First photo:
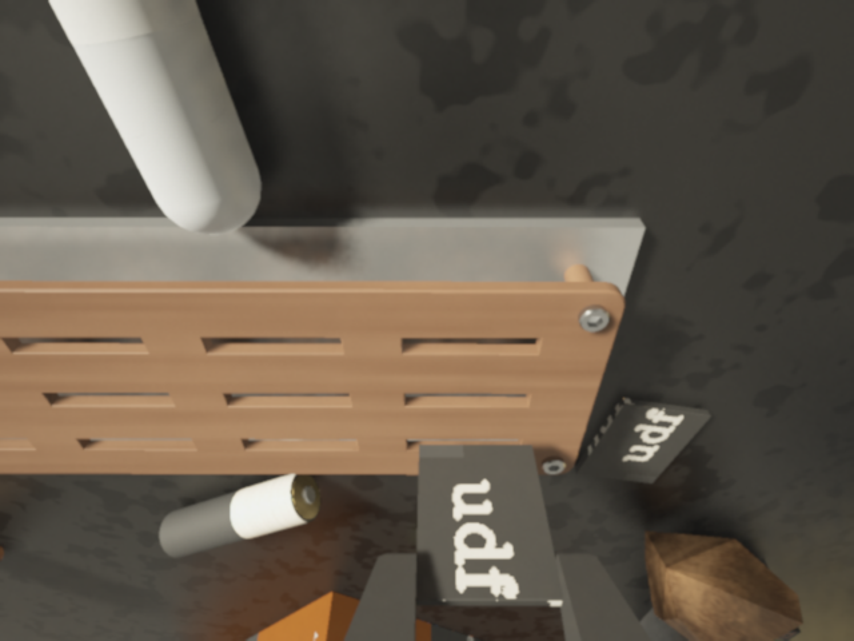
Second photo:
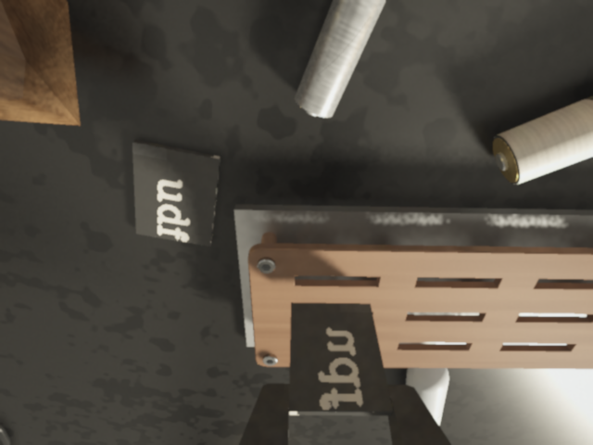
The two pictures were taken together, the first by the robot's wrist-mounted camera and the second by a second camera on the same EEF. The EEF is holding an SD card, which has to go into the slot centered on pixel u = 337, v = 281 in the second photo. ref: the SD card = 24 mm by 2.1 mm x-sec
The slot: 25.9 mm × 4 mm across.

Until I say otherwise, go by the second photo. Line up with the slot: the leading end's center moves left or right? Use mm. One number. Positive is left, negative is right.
-3

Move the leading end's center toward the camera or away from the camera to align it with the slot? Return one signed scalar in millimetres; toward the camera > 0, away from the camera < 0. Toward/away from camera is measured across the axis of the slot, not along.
5

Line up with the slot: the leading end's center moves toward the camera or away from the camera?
Toward

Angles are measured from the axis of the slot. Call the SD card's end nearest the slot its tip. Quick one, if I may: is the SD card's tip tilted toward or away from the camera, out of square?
Toward

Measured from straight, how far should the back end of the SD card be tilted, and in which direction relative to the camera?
3°, toward the camera

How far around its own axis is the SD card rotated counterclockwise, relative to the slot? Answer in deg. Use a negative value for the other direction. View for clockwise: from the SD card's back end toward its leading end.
0

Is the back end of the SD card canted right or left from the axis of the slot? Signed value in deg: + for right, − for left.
-1
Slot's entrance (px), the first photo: (463, 445)
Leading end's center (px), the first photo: (475, 447)
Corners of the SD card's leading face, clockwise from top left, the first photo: (419, 443), (531, 443), (530, 450), (419, 450)
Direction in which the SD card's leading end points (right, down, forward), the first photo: [0.00, -0.60, 0.80]
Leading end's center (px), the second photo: (330, 304)
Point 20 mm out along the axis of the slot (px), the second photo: (344, 334)
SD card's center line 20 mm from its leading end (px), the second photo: (336, 365)
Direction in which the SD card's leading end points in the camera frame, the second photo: [0.00, -0.60, 0.80]
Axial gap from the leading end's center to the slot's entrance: 4 mm
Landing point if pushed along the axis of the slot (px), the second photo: (329, 294)
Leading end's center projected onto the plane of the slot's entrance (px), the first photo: (473, 430)

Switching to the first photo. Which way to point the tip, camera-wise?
Toward the camera.

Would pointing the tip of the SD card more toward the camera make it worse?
No
